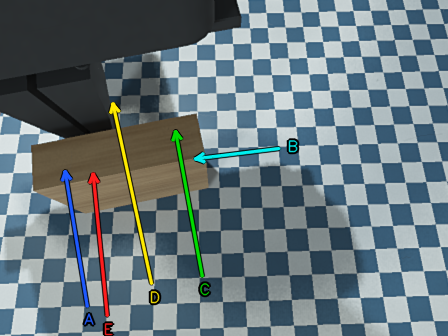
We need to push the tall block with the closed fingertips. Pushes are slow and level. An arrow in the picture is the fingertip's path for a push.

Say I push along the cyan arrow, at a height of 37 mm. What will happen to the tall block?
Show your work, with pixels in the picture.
The push goes from (278, 148) to (195, 158).
In the picture, it goes mostly left.
The center of mass is at (133, 169). Projected to the push's height, it's at (130, 165).
The push's line passes through the center of mass.
Pushing left, through the center of mass, slides it with almost no turn.
Answer: It slides along with almost no turn.
